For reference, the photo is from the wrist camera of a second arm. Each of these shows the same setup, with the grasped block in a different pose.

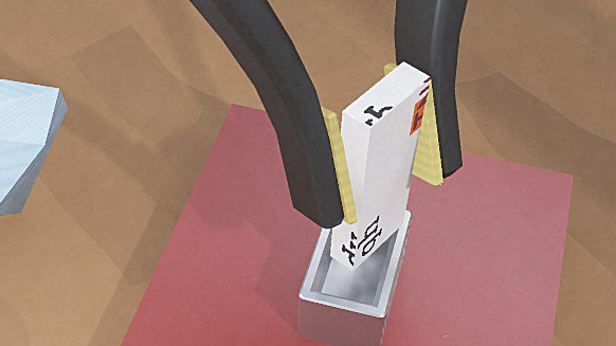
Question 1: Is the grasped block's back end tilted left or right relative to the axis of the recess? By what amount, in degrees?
0.0°
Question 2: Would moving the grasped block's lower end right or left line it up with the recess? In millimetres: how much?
Left, 1.7 mm
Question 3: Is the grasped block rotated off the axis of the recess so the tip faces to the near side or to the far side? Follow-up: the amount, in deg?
0.0°
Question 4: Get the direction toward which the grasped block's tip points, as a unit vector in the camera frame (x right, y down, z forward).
[-0.01, 0.56, 0.83]
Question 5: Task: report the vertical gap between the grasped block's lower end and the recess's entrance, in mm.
0.1 mm

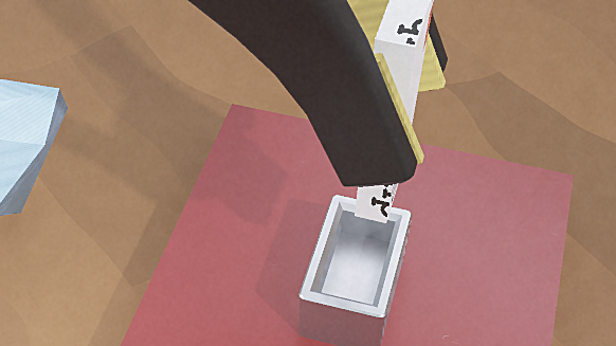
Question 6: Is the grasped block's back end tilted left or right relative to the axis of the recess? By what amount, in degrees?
0.0°
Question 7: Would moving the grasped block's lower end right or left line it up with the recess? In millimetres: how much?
Left, 2.9 mm
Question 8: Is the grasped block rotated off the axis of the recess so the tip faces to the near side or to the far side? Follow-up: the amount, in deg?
0.0°
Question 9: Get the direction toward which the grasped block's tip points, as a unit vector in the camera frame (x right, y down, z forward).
[-0.01, 0.56, 0.83]
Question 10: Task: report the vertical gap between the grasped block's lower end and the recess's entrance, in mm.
20.2 mm
